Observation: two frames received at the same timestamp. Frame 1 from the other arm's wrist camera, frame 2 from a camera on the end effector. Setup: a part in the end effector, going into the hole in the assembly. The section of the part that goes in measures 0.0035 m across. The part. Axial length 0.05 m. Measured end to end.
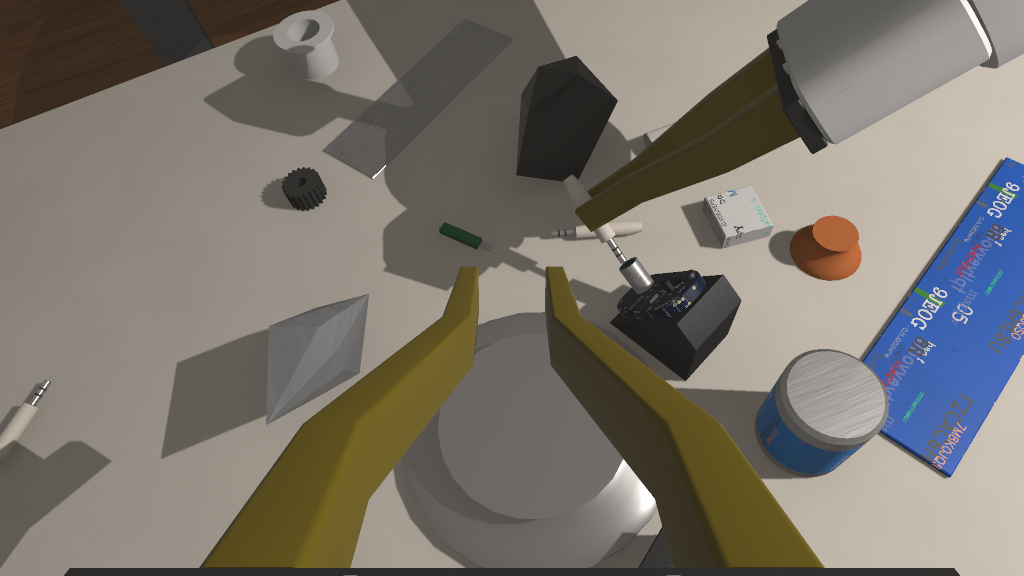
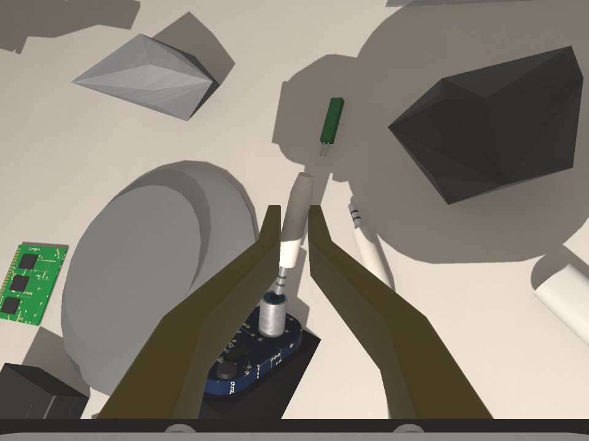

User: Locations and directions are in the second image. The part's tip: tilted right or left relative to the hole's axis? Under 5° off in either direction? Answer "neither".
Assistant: Left
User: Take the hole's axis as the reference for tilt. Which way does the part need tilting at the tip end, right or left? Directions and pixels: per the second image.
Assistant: Right
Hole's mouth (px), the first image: (627, 263)
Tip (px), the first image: (624, 262)
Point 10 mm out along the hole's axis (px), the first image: (615, 247)
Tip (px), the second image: (278, 293)
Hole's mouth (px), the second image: (274, 297)
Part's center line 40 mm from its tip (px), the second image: (300, 199)
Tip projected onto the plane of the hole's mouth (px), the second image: (277, 295)
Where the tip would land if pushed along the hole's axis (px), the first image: (625, 264)
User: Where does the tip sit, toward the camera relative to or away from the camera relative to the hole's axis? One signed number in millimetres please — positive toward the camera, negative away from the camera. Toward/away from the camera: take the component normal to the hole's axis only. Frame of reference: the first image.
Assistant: -1.8
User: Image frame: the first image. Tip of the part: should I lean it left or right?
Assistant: Right.
